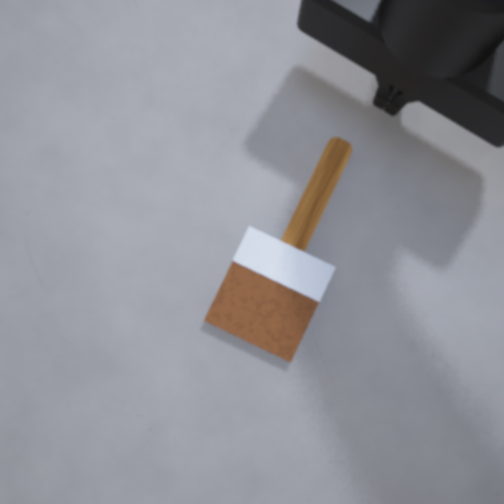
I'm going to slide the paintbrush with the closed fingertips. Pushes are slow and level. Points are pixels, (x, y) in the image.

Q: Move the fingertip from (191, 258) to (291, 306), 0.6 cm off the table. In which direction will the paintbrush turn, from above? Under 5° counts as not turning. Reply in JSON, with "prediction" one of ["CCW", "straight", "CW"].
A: {"prediction": "CCW"}
